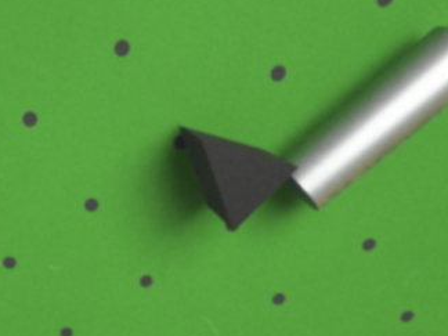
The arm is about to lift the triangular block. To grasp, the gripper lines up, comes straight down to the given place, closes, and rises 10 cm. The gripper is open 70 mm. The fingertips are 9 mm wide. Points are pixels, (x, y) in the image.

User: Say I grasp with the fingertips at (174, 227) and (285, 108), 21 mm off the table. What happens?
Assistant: It's held firmly, and lifts cleanly.
